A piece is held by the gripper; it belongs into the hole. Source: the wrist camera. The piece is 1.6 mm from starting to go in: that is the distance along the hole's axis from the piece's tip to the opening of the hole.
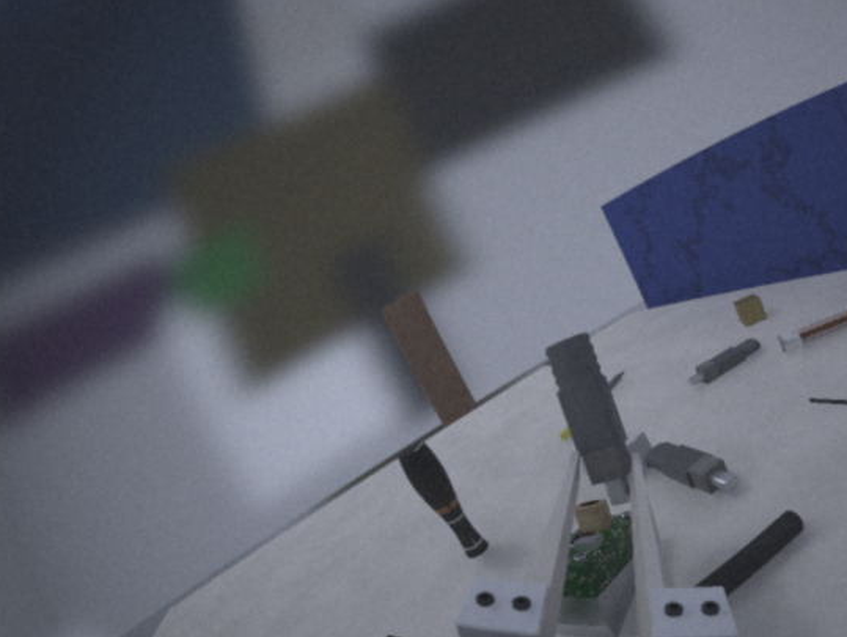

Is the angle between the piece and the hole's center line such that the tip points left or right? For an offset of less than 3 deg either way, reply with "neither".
neither
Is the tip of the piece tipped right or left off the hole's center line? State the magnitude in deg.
right, 2 deg
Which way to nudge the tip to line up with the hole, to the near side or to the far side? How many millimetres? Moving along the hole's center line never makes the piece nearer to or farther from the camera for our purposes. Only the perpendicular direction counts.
Hard to tell from this view: probably between 17.0 mm to the far side and 30.0 mm to the far side. I'd look again from closer, or from another side.
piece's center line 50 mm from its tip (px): (584, 394)
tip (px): (622, 502)
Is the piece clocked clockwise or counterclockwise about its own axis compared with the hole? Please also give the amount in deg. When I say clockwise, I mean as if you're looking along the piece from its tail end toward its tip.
Unclear from this view: somewhere between 4 deg clockwise and 28 deg counterclockwise. A closer look or another angle would help.
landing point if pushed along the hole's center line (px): (623, 505)
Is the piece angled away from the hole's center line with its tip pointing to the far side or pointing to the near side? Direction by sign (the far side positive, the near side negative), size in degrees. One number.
-2
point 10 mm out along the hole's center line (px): (583, 484)
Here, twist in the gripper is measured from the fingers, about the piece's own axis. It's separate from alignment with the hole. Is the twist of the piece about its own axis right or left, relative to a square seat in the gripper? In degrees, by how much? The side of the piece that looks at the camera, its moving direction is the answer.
Hard to tell from this view: probably between 43 deg left and 12 deg left. A closer look or another angle would help.
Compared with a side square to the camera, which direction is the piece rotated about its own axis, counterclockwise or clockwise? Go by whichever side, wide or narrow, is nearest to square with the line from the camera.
clockwise
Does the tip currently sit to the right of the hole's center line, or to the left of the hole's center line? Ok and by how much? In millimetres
right, 14.8 mm
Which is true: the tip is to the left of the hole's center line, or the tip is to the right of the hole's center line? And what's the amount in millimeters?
right, 14.8 mm
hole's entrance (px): (589, 503)
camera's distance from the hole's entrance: 21.5 cm
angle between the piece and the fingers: 104 deg
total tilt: 3 deg
